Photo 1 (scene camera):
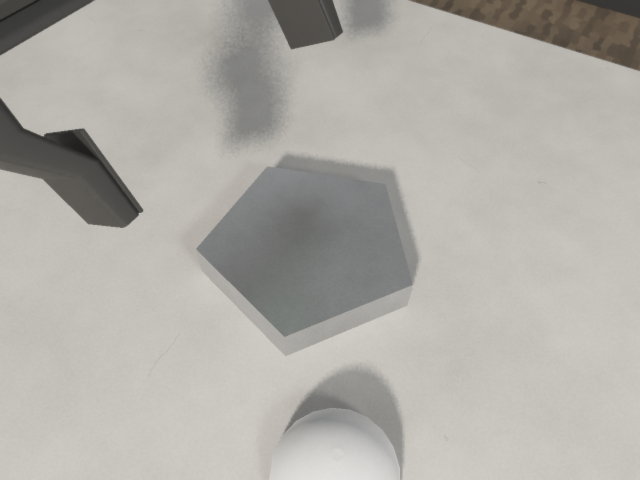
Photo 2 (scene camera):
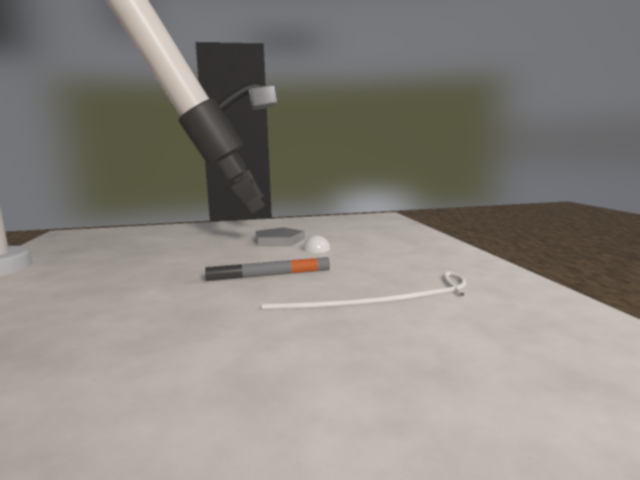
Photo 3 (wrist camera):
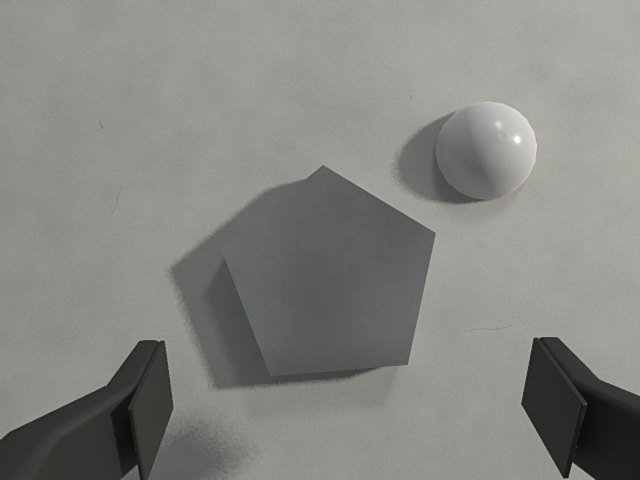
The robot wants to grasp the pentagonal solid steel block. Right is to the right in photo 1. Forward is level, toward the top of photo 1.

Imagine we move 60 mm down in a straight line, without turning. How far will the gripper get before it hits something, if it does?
About 54 mm
